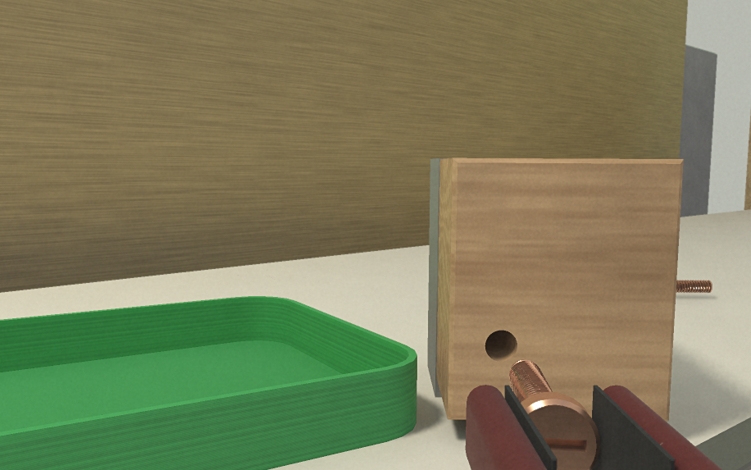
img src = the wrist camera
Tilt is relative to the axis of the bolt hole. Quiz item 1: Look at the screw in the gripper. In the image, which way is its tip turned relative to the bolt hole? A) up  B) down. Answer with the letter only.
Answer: B
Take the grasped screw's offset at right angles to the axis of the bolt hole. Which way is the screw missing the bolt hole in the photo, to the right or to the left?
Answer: It's missing it to the right.
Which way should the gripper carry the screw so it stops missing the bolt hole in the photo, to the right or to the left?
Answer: It should carry it to the left.
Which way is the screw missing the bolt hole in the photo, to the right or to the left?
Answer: It's missing it to the right.
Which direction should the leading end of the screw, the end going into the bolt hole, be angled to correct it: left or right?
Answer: left
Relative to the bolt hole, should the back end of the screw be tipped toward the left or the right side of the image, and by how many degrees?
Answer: Toward the right side, 6 degrees
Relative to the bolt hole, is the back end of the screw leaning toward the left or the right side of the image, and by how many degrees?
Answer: Toward the left side, 6 degrees
